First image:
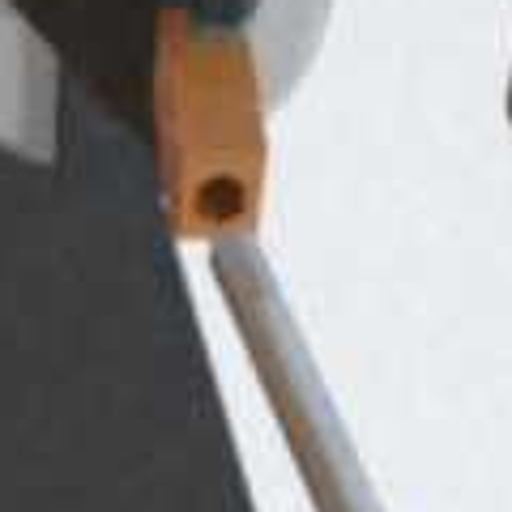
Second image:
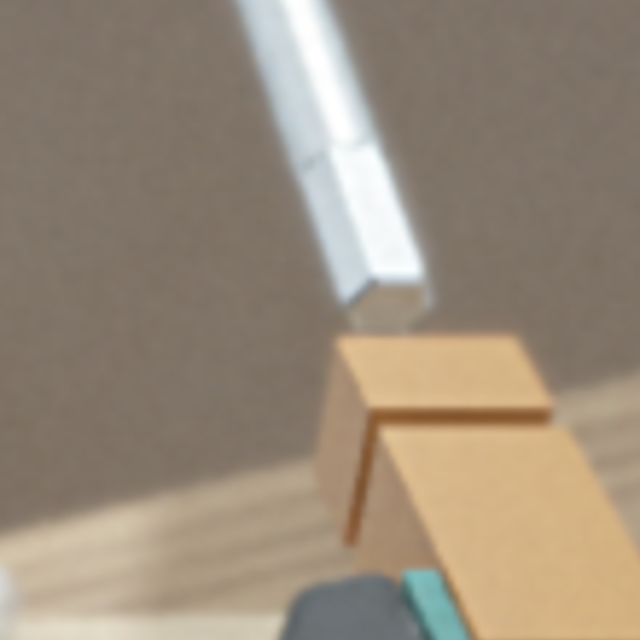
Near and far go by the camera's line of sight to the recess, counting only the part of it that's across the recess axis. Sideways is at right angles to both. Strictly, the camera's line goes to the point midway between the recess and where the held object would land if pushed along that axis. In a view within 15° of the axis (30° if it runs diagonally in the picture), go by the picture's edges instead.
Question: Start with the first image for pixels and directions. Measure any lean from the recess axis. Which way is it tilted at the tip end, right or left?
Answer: left
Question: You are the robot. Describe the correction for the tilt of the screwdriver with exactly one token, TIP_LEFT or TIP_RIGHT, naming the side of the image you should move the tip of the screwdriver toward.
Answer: TIP_RIGHT
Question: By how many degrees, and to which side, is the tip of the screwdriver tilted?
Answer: 10° to the left
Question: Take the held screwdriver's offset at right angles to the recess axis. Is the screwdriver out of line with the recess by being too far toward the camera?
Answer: Yes
